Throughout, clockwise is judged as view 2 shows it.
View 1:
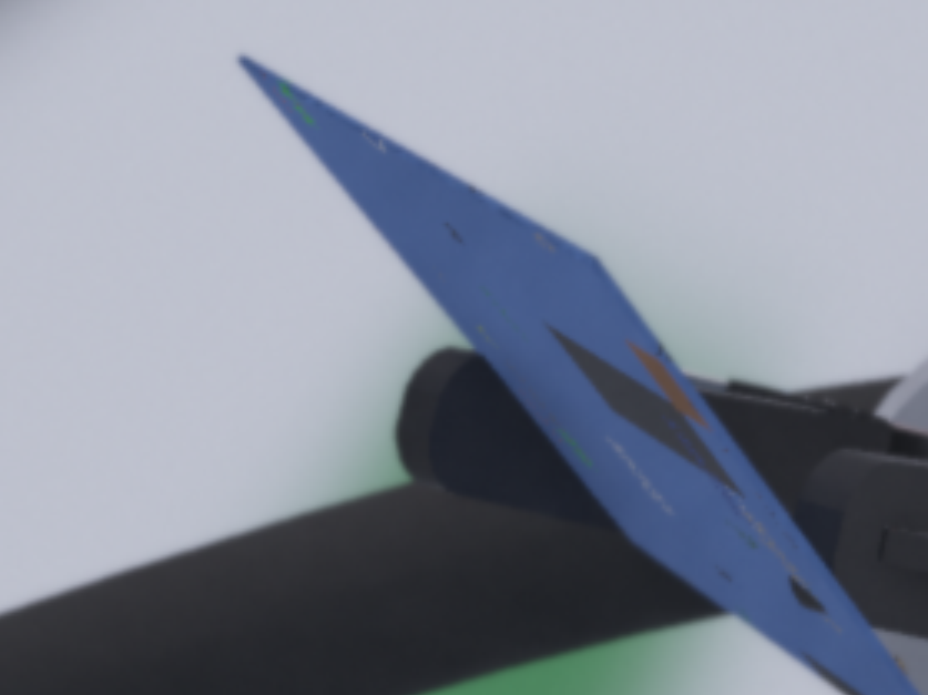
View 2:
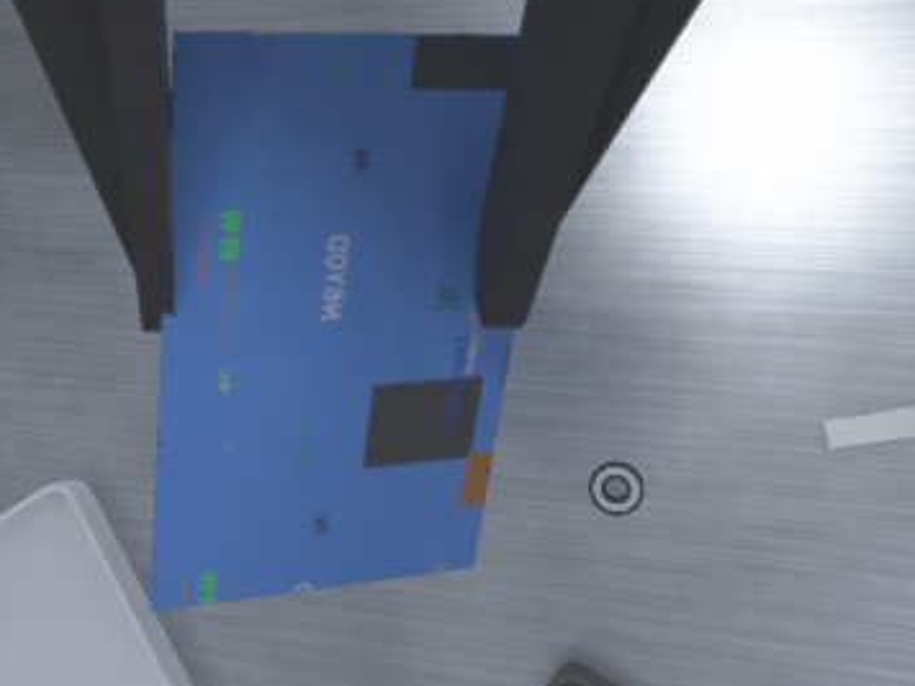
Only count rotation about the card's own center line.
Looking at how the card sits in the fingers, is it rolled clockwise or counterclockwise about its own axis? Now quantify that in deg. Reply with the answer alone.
16.6 degrees counterclockwise
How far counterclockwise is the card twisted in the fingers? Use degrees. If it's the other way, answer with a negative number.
16.6
